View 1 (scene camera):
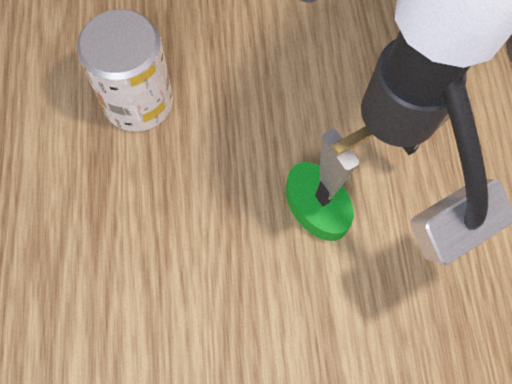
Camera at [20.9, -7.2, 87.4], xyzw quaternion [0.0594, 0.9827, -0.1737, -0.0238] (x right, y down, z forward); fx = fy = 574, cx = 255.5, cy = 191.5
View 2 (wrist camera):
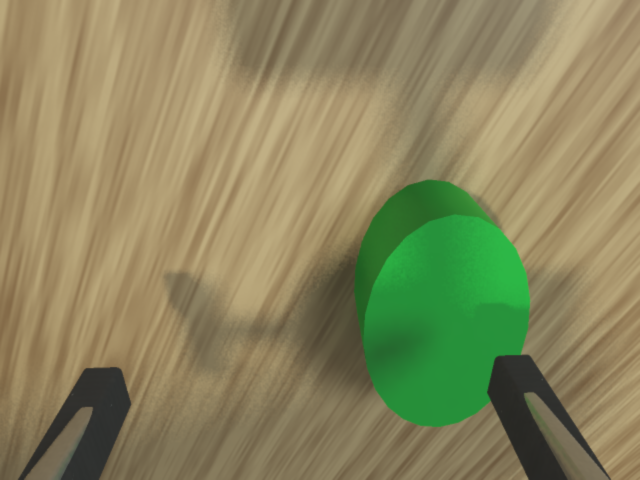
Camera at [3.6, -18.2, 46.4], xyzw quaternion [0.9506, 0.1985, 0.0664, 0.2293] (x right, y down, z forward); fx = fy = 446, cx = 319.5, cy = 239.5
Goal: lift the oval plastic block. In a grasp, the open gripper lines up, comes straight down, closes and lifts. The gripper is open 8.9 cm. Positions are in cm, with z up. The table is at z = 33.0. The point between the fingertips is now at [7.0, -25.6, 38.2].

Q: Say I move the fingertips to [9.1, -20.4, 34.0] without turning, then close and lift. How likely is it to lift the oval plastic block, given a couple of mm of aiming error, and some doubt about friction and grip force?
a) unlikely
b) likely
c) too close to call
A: a

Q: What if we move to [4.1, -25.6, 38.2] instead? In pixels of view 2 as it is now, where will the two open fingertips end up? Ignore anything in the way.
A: [2, 352] and [389, 340]

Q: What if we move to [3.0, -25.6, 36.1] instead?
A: [7, 284] and [340, 276]

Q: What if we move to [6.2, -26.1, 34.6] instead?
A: [138, 303] and [419, 296]

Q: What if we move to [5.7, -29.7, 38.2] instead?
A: [46, 473] and [370, 461]

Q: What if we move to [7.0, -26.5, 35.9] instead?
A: [147, 347] and [444, 339]

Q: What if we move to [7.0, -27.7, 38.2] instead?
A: [108, 441] and [445, 429]

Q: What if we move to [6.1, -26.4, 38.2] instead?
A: [82, 397] and [442, 385]

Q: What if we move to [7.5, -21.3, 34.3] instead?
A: [228, 183] and [537, 177]
